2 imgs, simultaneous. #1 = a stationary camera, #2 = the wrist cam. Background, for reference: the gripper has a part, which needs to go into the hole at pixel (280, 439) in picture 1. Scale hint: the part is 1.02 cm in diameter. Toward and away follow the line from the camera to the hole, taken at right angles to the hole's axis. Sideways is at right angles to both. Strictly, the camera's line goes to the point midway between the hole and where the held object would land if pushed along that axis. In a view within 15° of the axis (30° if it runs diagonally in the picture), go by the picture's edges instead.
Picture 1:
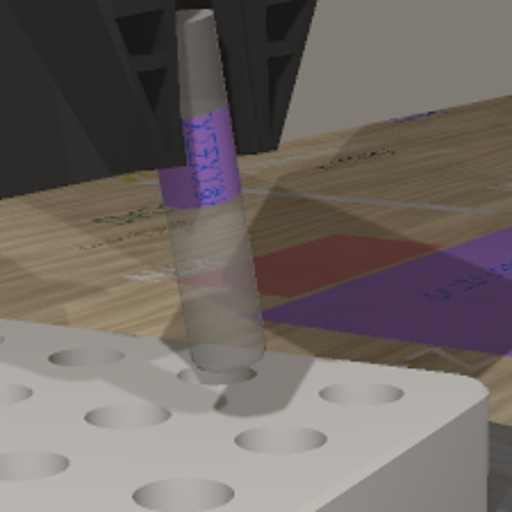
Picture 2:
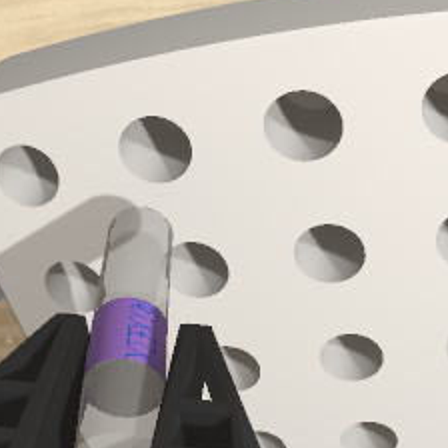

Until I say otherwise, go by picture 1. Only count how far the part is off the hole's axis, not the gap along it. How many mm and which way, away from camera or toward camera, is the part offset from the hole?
7 mm away from the camera.
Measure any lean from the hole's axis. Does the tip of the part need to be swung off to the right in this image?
No.
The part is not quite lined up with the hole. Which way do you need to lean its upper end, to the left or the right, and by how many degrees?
To the right, 8°
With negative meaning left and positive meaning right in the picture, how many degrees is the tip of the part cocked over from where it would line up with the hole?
8°
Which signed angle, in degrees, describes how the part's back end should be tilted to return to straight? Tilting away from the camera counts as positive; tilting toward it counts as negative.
+7°
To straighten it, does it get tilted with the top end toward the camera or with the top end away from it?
Top away
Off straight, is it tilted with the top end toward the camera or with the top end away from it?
Top toward
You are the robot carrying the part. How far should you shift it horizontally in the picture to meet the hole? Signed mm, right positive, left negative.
+7 mm
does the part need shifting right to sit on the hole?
yes
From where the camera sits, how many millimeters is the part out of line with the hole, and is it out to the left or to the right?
7 mm, to the left
